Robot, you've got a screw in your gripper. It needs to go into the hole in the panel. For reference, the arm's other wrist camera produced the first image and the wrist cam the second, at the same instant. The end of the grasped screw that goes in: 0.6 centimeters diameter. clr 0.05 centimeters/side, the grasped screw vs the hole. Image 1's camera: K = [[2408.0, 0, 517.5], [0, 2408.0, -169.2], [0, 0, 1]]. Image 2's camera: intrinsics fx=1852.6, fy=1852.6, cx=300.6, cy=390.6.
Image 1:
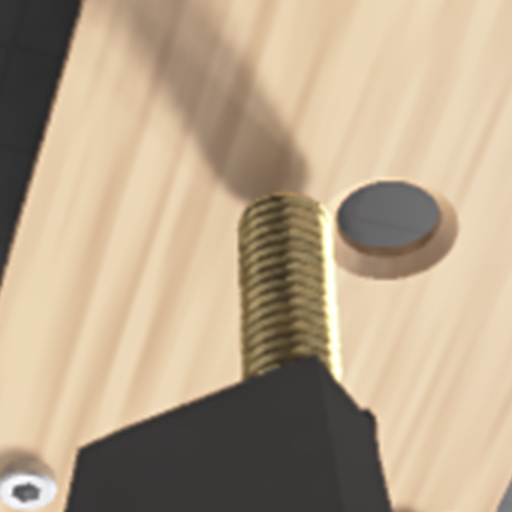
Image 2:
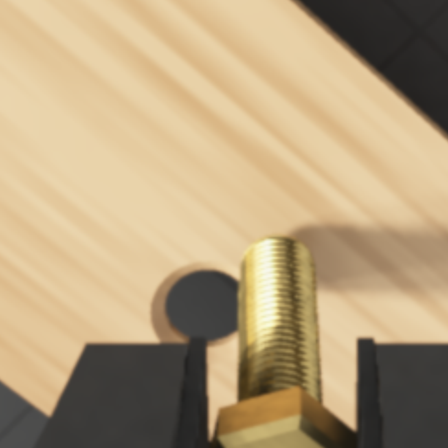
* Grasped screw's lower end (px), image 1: x=283, y=222
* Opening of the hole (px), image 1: x=388, y=229
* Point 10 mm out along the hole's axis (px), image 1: x=394, y=343
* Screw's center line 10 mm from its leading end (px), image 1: x=288, y=340
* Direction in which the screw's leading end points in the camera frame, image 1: [-0.11, -0.59, 0.80]
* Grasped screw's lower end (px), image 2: x=277, y=266
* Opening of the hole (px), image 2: x=208, y=313
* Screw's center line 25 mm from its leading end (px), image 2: x=280, y=434
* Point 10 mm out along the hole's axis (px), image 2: x=208, y=373
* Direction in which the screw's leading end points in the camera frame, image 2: [-0.02, -0.50, 0.86]
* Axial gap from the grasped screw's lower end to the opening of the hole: 1.8 mm
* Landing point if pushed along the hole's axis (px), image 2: x=276, y=256
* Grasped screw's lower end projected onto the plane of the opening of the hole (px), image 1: x=283, y=202

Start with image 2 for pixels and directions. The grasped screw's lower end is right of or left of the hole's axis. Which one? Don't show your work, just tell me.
Right

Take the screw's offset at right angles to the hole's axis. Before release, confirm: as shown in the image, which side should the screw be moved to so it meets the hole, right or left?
Left

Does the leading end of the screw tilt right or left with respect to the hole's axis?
Right

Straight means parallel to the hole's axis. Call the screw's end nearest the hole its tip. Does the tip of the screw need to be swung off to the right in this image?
No.

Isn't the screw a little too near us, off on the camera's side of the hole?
Yes

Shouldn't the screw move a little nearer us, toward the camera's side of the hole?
No

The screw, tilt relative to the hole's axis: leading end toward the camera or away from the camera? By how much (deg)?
Toward, 1°
